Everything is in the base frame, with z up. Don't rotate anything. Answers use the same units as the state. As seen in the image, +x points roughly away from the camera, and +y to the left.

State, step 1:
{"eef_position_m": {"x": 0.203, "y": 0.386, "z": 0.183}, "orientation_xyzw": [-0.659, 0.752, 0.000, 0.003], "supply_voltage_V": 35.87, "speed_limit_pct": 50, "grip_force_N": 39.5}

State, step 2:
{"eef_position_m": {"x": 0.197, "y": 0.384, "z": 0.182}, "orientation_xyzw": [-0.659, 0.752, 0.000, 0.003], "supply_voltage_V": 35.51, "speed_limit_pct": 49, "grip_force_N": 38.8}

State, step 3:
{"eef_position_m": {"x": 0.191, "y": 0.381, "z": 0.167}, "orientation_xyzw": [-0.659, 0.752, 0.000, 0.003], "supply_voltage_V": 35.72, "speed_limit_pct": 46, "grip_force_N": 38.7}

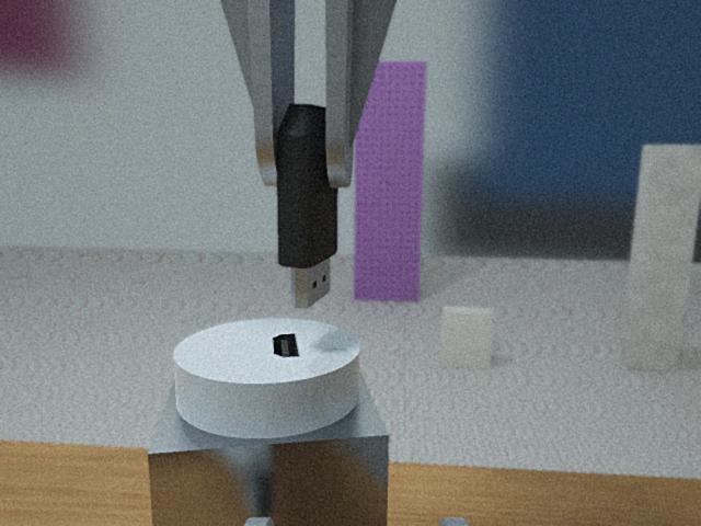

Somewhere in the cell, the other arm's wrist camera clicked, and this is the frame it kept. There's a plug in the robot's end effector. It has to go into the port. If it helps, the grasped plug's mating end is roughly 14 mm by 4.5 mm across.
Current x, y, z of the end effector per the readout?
{"x": 0.191, "y": 0.381, "z": 0.167}
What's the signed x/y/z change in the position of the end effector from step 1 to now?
{"x": -0.012, "y": -0.005, "z": -0.016}
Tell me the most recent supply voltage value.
35.72 V
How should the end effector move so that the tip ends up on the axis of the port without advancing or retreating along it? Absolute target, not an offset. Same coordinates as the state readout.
{"x": 0.191, "y": 0.386, "z": 0.167}
